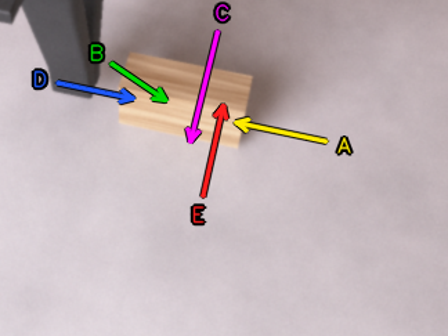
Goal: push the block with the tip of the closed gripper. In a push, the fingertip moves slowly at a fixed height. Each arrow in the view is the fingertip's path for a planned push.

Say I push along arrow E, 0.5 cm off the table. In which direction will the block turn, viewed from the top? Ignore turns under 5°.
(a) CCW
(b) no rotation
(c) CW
a
